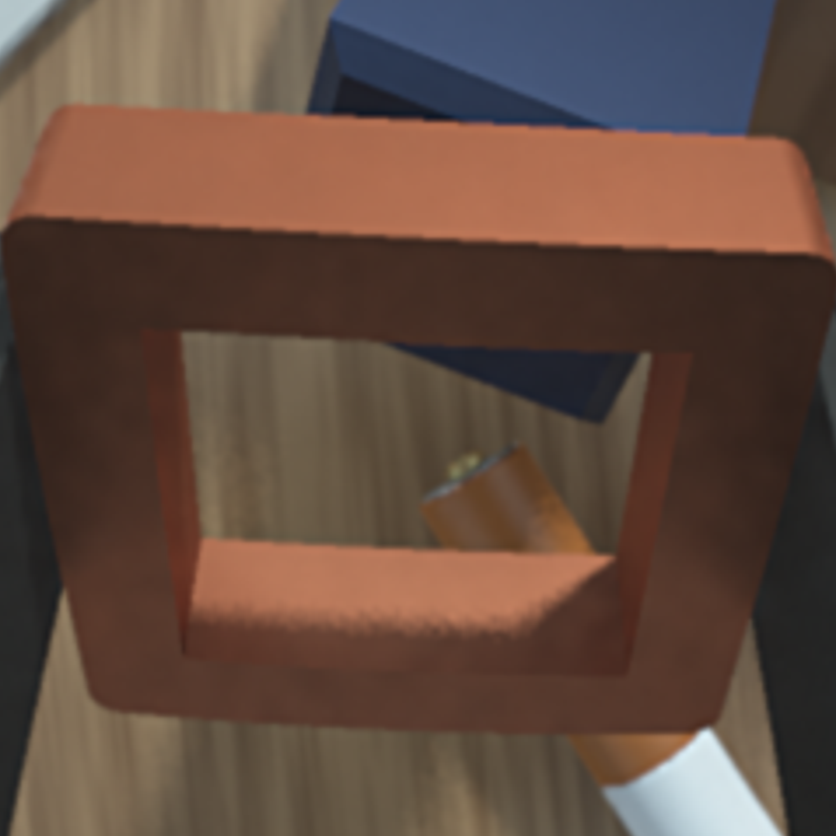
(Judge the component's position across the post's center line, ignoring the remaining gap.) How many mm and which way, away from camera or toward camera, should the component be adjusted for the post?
1.3 mm toward the camera.

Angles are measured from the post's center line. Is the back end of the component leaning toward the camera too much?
Yes

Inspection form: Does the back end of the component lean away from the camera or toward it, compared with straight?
The back end leans 10° toward the camera.

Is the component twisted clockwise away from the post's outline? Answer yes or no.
No

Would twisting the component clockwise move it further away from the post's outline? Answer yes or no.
No

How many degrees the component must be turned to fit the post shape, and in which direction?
12° clockwise

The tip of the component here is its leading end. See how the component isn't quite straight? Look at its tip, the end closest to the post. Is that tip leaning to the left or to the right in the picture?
Left

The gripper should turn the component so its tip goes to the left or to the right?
So the tip goes to the right.

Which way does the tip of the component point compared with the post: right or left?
Left
